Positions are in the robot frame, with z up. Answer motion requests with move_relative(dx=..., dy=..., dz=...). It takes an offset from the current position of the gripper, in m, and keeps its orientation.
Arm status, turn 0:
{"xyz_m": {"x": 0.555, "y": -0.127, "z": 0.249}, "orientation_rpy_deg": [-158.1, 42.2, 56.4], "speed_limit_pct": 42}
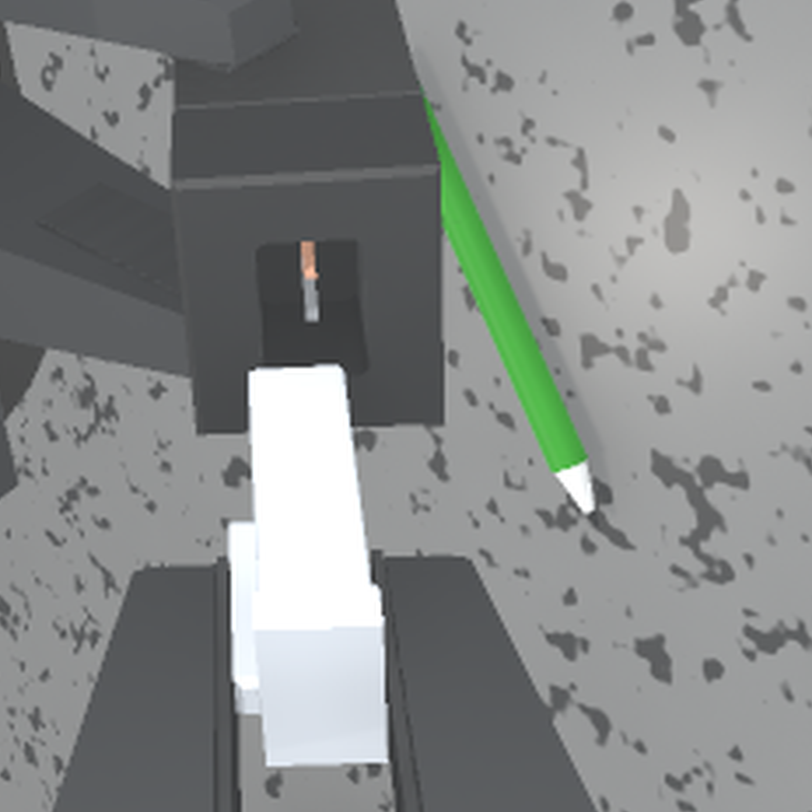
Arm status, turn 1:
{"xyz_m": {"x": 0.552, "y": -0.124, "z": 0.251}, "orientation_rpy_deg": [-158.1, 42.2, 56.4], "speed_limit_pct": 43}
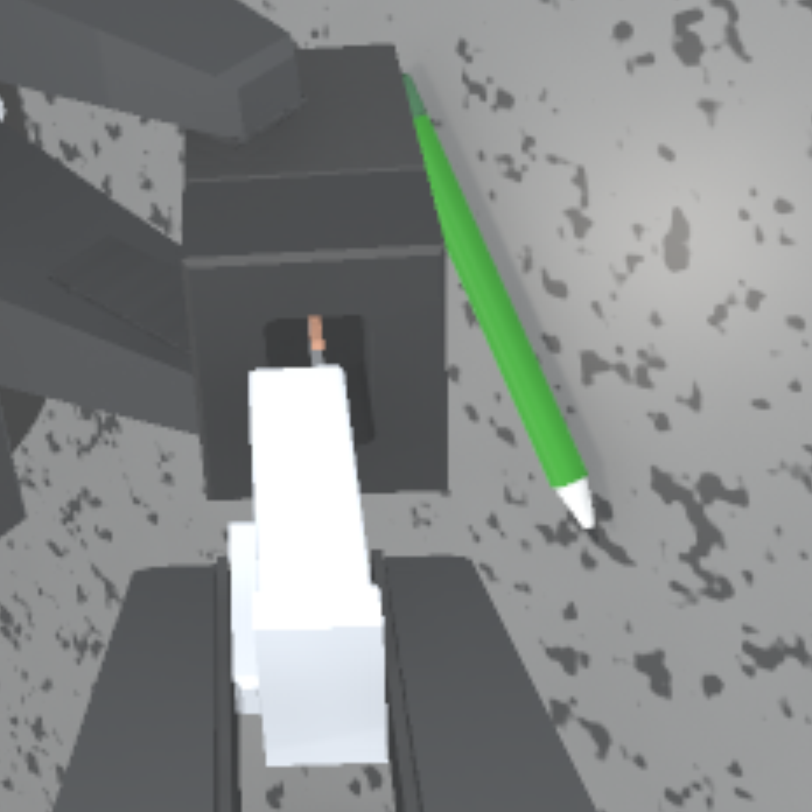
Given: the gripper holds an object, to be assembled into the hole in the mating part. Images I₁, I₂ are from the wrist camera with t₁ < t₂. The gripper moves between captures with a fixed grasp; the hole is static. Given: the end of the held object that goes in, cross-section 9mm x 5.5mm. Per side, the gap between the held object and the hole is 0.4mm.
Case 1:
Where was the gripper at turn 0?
{"x": 0.555, "y": -0.127, "z": 0.249}
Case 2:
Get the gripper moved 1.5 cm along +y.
move_relative(dx=0.000, dy=0.015, dz=0.000)
